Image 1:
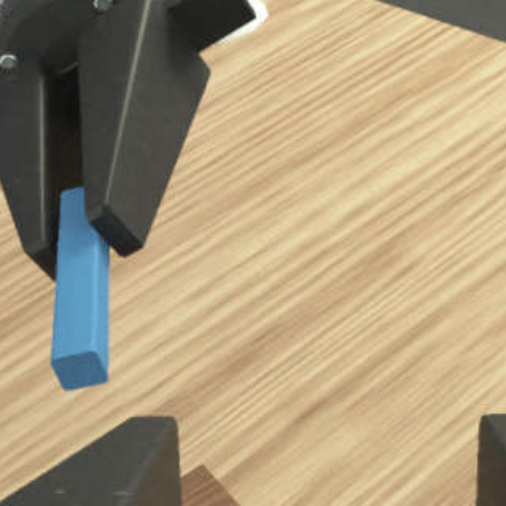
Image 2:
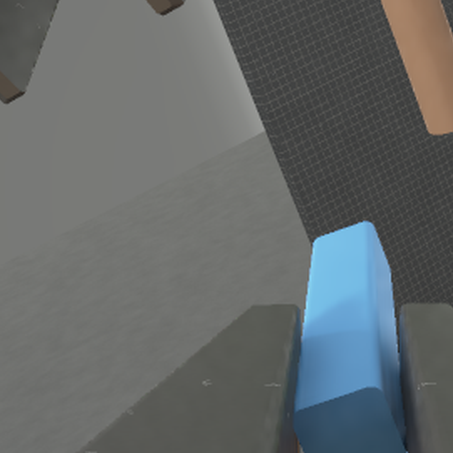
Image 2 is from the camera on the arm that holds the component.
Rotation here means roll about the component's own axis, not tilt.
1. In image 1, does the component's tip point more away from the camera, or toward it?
toward

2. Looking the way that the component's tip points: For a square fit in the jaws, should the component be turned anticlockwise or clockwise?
clockwise
